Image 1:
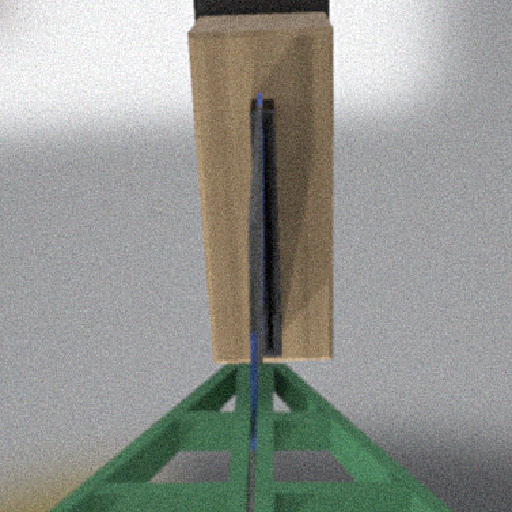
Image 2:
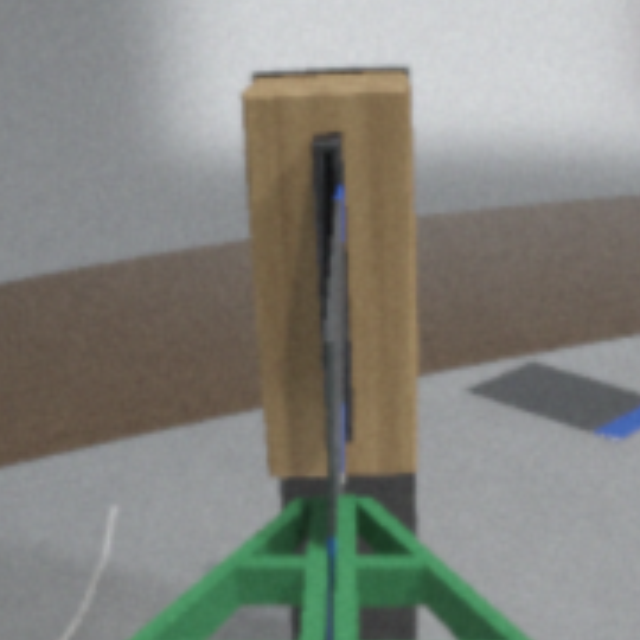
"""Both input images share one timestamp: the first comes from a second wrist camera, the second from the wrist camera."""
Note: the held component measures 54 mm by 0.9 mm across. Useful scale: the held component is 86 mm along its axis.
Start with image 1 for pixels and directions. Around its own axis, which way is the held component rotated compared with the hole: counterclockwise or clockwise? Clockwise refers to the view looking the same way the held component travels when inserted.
clockwise
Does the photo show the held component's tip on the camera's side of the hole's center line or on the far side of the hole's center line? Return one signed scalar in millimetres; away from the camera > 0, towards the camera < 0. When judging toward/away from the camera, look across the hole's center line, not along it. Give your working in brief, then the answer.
Image 1: leading end at (261, 219), hole at (267, 244)
Image 2: leading end at (341, 329), hole at (333, 299)
Let g be the gap along the axis, d the offset away from image 1's camera, and s the offset to the right in image 1
s ≈ -1.5 mm
In image 1 it looks -5.5 mm out along the axis: 0.33 g + 0.94 d + 0.01 s = -5.5
In image 2 it looks 5.6 mm out along the axis: 0.28 g - 0.96 d + 0.04 s = 5.6
Solving: g = 0.1 mm, d = -5.9 mm
Answer: -5.9
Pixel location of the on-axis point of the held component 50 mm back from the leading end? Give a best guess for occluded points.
(258, 309)
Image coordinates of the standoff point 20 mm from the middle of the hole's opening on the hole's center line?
(266, 276)
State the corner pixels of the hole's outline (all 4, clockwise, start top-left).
(259, 126), (265, 125), (274, 347), (268, 347)
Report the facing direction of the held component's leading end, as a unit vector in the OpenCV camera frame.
[0.00, -0.49, 0.87]
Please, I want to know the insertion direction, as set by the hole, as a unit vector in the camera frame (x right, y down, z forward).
[0.00, -0.49, 0.87]
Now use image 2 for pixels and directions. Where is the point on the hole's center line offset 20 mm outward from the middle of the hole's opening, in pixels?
(331, 333)
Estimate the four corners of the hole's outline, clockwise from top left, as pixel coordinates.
(323, 158), (330, 158), (342, 429), (336, 429)
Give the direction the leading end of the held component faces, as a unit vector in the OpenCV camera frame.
[0.00, -0.49, 0.87]
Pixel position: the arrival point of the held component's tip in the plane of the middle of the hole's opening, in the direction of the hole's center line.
(341, 329)
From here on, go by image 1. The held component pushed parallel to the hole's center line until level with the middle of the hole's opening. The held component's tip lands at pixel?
(261, 219)
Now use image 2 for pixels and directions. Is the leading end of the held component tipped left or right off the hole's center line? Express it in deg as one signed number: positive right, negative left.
0
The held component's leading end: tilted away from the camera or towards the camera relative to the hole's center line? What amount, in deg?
0°
